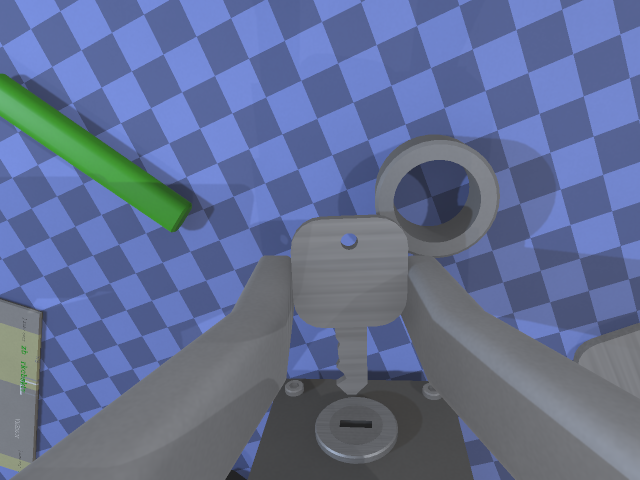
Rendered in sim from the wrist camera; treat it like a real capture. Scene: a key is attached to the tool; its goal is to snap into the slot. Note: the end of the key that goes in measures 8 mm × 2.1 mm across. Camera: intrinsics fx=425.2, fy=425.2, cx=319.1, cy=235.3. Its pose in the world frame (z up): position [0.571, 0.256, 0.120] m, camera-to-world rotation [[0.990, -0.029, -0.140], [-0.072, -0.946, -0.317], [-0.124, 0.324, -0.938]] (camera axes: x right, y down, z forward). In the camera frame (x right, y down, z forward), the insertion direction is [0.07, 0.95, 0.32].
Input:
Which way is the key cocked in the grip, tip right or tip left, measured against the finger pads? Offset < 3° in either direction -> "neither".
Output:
neither
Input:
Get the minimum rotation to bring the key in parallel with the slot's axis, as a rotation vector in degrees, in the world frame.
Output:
[3, 0, 2]
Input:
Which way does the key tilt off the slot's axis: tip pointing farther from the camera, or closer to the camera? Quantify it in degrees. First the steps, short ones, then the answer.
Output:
Tip at (351, 391)
30 mm back along its center line: (349, 284)
If it were straight, that would be at (345, 287)
The difference has a component of 2.9 px farther from the camera
At about 1.8 px/mm, that's 2.9 / 1.8 = 1.6 mm
Its rear end leans asin(1.6 / 30) = 3° that way, so its tip points closer to the camera
Answer: closer, 3°
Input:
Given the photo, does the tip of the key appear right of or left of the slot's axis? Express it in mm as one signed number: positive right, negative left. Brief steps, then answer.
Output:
Tip at (351, 391), slot at (355, 423)
Gap along the axis ≈ 8.7 mm
Pushed straight in, it lands at (353, 418)
Its miss has a component of 2.5 px left
Scale that way ≈ 3.77 px/mm
Offset = 2.5 / 3.77 = 0.7 mm
Answer: -0.7
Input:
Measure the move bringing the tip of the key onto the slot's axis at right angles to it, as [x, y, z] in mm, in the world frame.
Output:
[0.8, 0.0, 1.8]
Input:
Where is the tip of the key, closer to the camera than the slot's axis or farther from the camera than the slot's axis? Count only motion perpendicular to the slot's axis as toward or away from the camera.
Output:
farther
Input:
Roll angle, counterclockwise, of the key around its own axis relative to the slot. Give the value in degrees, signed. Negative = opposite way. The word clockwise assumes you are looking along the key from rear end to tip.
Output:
+8
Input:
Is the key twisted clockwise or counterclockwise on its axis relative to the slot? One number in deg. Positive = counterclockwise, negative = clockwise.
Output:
+8
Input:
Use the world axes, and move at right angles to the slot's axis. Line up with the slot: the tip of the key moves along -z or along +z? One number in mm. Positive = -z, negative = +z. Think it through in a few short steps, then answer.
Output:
Move right ≈ 0.6 mm, along [1.00, 0.00, -0.09]
Move farther from the camera ≈ -1.9 mm, along [-0.09, 0.00, -1.00]
z: 0.6 × -0.09 + -1.9 × -1.0 = 1.8 mm
Answer: -1.8
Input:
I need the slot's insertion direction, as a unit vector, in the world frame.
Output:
[0.00, -1.00, 0.00]
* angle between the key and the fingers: 92°
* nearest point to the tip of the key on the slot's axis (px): (354, 396)
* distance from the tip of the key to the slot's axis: 2.0 mm
